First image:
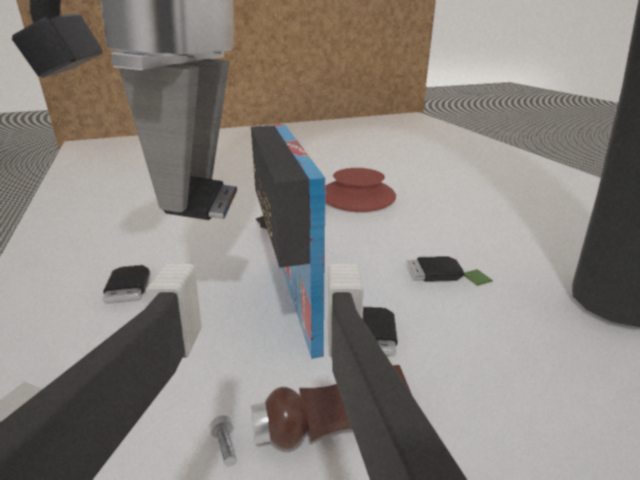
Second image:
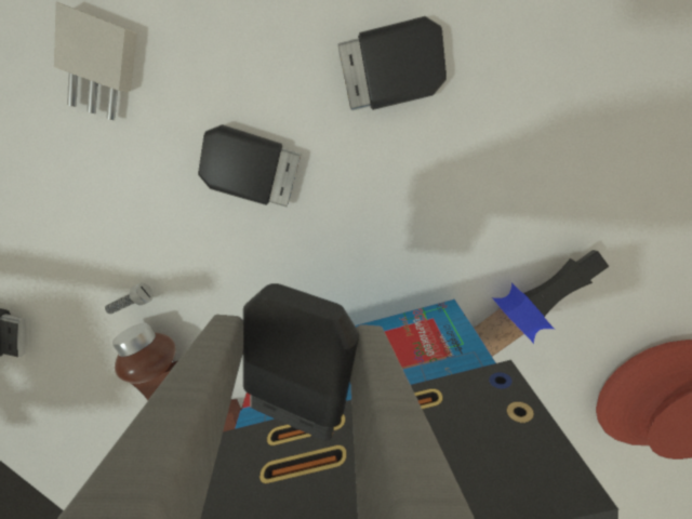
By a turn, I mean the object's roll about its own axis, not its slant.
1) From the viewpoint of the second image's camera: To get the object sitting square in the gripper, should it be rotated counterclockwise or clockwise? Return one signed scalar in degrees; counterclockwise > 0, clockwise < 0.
24

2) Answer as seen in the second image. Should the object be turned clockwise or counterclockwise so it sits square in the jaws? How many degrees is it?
24 degrees counterclockwise
